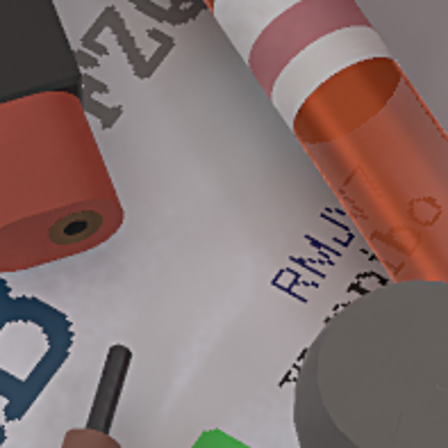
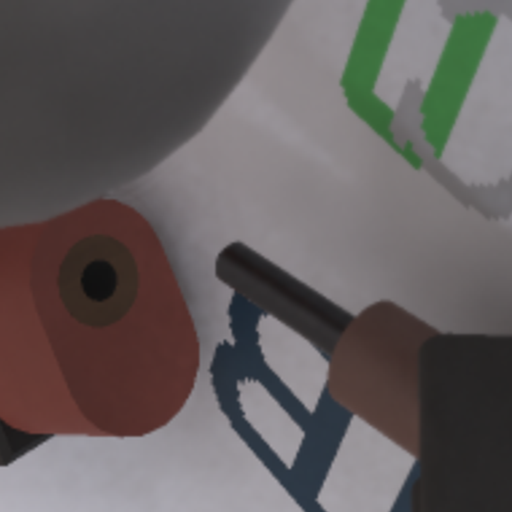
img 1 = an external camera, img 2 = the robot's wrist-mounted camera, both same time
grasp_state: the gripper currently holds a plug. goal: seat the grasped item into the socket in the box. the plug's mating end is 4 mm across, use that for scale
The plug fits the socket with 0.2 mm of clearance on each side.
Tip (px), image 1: [121, 348]
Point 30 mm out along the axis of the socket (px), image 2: [254, 258]
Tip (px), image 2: [226, 258]
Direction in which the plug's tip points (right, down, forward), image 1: [0.23, -0.88, 0.43]

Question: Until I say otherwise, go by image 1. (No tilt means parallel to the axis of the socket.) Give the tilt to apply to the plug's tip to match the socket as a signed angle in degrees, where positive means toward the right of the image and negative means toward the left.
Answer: -33°

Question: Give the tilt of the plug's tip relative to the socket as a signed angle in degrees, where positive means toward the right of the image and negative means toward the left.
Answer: +33°
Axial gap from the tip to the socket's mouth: 23.8 mm
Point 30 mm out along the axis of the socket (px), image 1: [133, 376]

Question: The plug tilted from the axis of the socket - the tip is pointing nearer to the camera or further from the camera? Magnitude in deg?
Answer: 6 deg further

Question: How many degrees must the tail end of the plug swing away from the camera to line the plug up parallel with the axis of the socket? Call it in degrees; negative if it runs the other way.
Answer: 6

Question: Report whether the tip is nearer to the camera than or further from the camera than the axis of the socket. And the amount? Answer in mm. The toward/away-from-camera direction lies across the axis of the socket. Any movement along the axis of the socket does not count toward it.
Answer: 1.1 mm further

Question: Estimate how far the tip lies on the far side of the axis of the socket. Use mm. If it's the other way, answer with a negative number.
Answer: 1.1
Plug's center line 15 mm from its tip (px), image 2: [340, 334]
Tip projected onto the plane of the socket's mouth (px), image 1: [75, 230]
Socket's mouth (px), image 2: [99, 280]
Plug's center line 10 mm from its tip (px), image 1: [106, 400]
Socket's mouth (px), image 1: [75, 227]
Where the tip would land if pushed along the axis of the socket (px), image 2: [107, 275]
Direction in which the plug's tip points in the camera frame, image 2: [-0.71, -0.29, 0.64]
